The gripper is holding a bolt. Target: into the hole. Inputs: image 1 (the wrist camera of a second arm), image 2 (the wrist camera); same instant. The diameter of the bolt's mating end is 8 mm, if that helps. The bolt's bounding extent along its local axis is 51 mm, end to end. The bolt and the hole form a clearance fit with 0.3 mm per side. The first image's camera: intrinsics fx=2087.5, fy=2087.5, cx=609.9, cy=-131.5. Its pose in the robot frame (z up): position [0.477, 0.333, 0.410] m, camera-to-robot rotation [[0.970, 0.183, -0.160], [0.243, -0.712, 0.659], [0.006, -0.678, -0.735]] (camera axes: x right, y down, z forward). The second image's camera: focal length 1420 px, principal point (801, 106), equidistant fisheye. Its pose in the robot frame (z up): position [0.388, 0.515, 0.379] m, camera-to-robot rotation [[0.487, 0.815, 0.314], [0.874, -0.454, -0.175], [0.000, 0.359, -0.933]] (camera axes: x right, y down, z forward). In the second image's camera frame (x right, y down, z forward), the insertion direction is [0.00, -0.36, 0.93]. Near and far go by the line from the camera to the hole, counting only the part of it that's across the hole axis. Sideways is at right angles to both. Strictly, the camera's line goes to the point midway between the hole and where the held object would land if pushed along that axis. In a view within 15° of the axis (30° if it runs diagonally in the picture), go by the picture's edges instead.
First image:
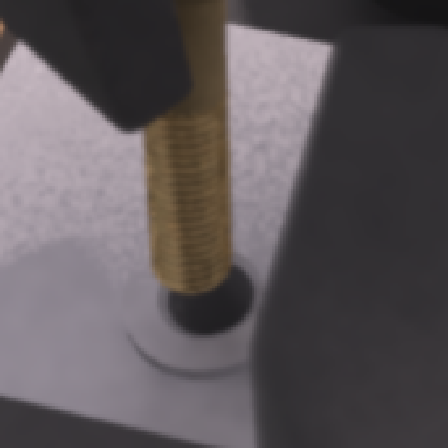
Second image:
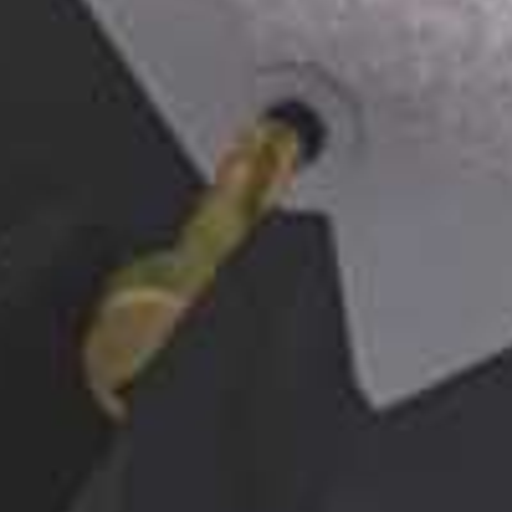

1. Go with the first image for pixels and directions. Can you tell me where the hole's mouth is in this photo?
(209, 292)

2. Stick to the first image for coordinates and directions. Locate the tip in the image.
(191, 263)

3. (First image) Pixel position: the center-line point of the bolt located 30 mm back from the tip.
(182, 49)

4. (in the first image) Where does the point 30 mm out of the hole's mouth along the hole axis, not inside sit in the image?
(164, 115)

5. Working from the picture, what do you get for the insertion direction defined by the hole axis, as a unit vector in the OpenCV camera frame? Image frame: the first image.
[-0.01, 0.68, 0.73]

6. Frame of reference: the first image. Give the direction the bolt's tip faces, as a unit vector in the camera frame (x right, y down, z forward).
[-0.10, 0.75, 0.65]

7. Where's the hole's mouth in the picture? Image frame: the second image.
(290, 135)

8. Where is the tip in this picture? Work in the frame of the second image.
(268, 149)

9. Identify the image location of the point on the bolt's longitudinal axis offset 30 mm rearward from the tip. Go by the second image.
(210, 264)

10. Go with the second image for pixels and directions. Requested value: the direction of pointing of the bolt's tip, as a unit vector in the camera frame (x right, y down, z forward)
[-0.15, -0.35, 0.93]

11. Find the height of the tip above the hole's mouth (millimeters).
5.7 mm

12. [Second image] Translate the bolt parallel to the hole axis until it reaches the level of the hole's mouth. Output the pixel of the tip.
(283, 131)

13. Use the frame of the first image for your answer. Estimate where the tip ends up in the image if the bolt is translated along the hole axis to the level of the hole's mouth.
(199, 293)

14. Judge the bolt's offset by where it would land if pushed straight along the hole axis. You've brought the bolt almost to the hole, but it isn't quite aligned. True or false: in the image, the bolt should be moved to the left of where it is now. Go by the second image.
False

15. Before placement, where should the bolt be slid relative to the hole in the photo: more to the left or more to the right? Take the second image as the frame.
It should be slid more to the right.

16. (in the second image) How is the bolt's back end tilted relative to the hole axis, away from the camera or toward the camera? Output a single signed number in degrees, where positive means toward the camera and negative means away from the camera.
6

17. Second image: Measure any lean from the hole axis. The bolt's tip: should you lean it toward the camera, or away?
toward

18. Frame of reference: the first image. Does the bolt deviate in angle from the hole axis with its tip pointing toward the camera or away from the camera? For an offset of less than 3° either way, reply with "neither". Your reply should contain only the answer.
toward
